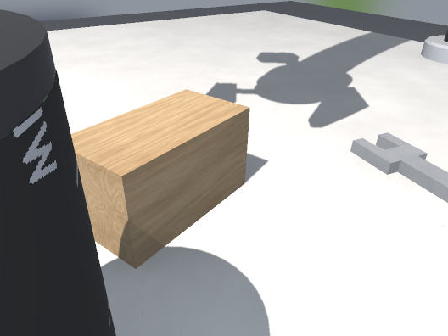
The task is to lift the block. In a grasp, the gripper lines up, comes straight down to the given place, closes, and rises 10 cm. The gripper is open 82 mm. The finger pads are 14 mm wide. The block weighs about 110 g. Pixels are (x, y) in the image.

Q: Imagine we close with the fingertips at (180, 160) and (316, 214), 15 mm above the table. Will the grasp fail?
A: Yes
